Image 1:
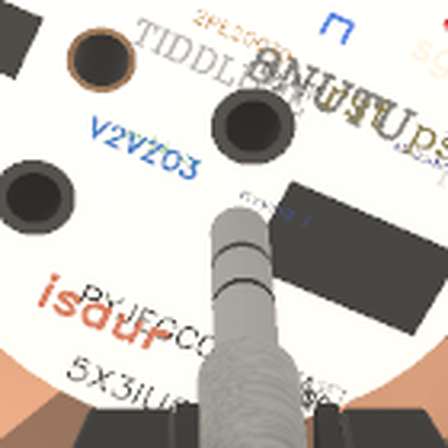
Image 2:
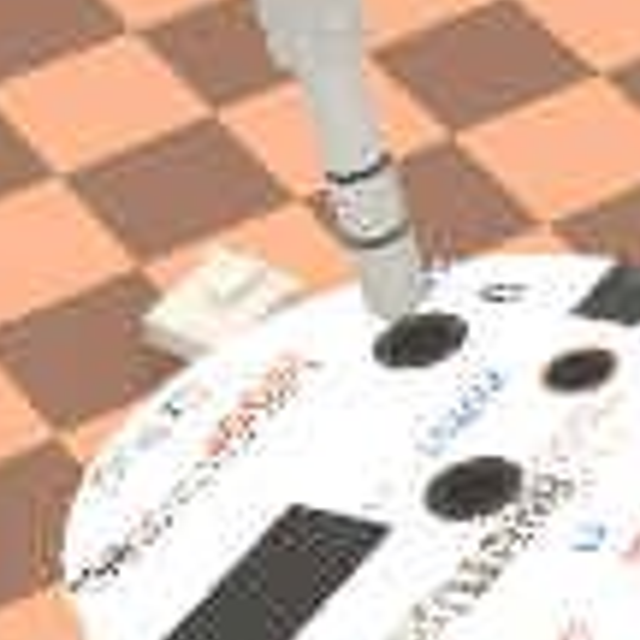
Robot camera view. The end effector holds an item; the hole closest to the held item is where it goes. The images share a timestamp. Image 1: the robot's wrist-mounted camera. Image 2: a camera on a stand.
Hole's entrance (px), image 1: (253, 126)
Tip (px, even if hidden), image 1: (239, 228)
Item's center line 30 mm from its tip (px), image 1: (248, 381)
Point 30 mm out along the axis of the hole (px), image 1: (263, 244)
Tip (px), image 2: (399, 306)
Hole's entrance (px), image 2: (474, 488)
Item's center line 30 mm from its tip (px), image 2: (321, 43)
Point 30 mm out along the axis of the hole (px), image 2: (402, 239)
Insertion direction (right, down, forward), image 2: [0.22, 0.82, 0.53]
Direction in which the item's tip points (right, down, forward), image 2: [0.22, 0.82, 0.53]
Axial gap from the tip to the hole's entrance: 21.0 mm
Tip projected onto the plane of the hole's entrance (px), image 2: (449, 477)
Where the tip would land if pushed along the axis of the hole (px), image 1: (234, 148)

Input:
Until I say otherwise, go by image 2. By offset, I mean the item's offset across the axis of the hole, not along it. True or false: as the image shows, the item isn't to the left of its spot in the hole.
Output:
False

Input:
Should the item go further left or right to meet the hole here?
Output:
right

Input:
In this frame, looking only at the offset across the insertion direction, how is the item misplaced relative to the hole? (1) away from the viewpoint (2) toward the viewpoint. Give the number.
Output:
1
